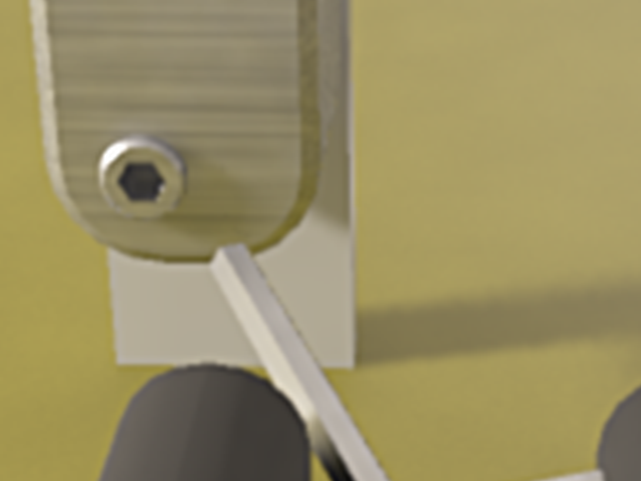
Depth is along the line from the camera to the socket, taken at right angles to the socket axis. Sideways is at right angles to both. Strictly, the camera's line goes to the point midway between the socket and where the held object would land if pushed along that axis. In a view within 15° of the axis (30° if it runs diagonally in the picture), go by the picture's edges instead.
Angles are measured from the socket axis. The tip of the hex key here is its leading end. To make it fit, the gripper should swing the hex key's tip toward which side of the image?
Right
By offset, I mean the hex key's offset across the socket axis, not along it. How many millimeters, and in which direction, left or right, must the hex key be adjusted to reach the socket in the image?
9 mm, left
